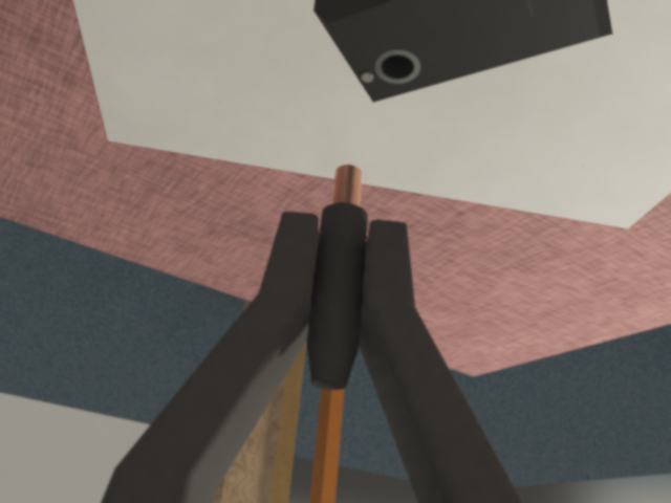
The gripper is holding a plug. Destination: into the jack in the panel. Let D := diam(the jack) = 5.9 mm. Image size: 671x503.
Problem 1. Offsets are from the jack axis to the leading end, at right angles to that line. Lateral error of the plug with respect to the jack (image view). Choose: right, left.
Left
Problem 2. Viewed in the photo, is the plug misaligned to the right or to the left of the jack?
Left
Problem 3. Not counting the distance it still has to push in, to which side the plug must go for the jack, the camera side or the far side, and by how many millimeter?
To the camera side, 23.9 mm.
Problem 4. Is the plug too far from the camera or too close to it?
Too far from the camera, by 23.9 mm.
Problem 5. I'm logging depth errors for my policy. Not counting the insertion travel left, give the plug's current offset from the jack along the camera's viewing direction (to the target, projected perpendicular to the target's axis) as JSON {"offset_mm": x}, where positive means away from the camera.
{"offset_mm": 23.9}
